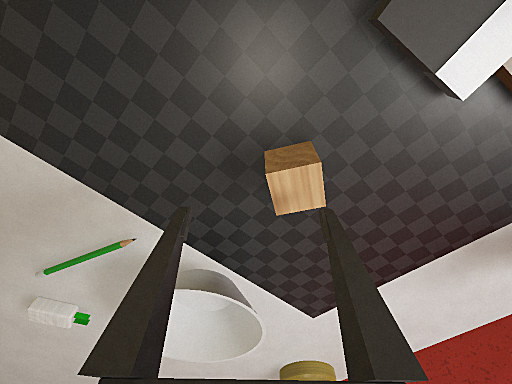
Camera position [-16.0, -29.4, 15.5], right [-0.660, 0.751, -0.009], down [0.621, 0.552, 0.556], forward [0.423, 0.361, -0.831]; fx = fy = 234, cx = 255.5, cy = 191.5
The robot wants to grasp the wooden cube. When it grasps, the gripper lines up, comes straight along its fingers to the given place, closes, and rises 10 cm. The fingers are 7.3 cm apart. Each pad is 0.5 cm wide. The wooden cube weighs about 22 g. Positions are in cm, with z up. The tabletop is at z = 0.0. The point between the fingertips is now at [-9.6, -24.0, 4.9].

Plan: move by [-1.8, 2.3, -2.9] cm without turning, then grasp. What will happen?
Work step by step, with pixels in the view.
Open fingertips: [245, 185] and [352, 186]
Their height above the table: 2.0 cm
Way in: clear.
The fingers overlap it by 1.5 cm from their tips.
Width at the pads: 3.5 cm
Once gripped, the pads press on it about 15° from head-on.
Weight: about 22 g
Center of mass: [293, 177]
The pads can hold that.
Answer: It's held firmly, and lifts cleanly.

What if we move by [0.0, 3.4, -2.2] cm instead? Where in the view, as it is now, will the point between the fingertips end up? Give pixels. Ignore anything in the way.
[292, 215]

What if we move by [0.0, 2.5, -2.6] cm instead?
[283, 205]

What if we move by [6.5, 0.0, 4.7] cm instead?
[173, 337]

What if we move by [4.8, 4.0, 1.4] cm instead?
[253, 294]

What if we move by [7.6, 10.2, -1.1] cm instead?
[284, 309]

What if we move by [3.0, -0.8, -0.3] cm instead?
[214, 227]

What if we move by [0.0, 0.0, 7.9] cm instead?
[253, 375]
